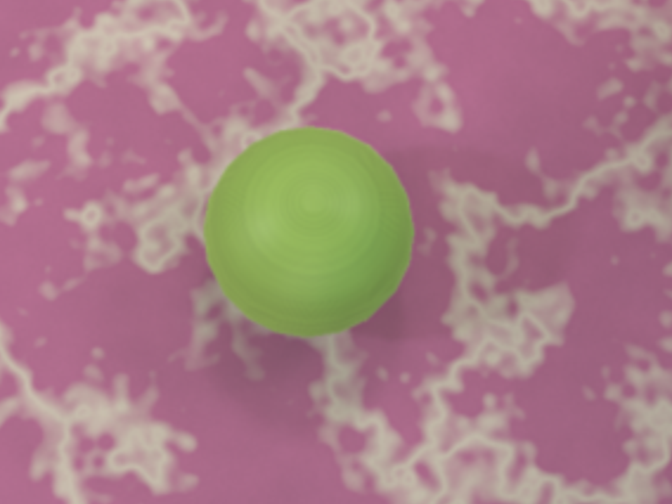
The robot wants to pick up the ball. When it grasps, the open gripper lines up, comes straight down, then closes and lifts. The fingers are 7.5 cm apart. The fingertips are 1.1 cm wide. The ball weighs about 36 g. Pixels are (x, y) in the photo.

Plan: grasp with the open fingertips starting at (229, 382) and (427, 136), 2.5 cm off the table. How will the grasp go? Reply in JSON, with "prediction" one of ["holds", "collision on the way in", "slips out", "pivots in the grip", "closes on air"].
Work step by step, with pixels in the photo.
Way in: clear.
The fingers overlap it by 2.3 cm from their tips.
Width at the pads: 4.7 cm
Once gripped, the pads press on it about 15° from head-on.
Weight: about 36 g
Center of mass: (308, 232), 0.8 cm horizontally from the middle of where it's gripped
The pads can hold that.
Answer: {"prediction": "holds"}
